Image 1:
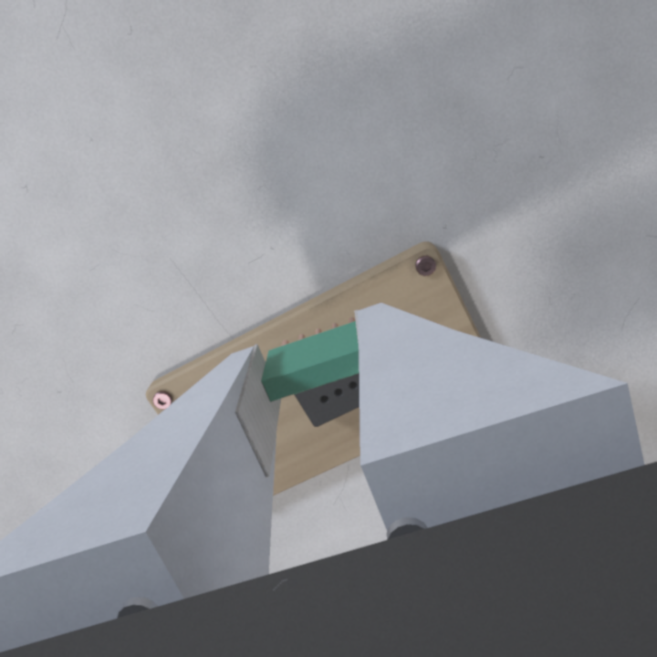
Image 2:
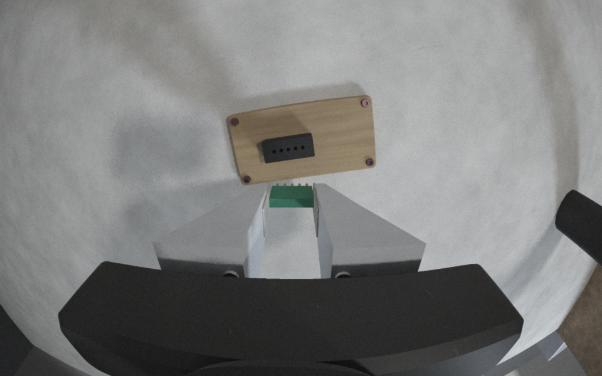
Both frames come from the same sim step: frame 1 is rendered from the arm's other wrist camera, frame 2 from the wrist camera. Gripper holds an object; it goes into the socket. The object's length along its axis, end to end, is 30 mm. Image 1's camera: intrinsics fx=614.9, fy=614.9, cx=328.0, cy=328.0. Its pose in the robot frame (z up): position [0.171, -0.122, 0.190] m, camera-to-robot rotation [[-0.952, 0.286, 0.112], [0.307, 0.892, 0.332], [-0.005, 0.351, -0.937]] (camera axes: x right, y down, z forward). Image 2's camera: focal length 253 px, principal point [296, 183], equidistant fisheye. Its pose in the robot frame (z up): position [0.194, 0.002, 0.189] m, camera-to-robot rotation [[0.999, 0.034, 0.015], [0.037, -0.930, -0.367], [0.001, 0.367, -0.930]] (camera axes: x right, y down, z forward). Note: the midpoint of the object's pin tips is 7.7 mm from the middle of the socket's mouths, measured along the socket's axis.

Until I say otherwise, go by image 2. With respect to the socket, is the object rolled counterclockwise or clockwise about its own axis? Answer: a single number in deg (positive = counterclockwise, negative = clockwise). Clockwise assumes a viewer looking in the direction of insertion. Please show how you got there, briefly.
Across its leading end, its midline runs from [276, 184] to [308, 184]
Matched to the socket, that would run from [276, 186] to [308, 182]
So it's rolled about 8° clockwise
So: -8
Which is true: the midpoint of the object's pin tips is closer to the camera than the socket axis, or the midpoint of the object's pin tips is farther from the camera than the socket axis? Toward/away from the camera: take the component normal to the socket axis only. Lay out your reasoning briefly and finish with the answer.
Image 2: leading end at [292, 184], socket at [288, 149]
Image 1: leading end at [318, 331], socket at [353, 385]
Let g be the gap along the axis, d the offset away from image 2's camera, and s the offset to the right in image 2
s ≈ 4.6 mm
In image 2 it looks 23.8 mm out along the axis: 0.24 g + 0.97 d - 0.05 s = 23.8
In image 1 it looks -16.1 mm out along the axis: 0.44 g - 0.88 d + 0.17 s = -16.1
Solving: g = 7.5 mm, d = 22.9 mm
So: Farther
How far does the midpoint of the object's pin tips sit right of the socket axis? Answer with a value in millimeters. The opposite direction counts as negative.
4.6
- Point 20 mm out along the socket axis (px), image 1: [355, 416]
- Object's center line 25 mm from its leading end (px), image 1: [316, 367]
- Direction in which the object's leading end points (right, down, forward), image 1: [0.00, -0.35, 0.94]
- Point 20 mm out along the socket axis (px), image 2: [287, 157]
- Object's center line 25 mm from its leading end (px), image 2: [291, 199]
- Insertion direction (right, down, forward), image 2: [0.00, -0.37, 0.93]
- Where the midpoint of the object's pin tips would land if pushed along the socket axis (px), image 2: [292, 180]
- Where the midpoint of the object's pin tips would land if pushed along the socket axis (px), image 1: [319, 322]
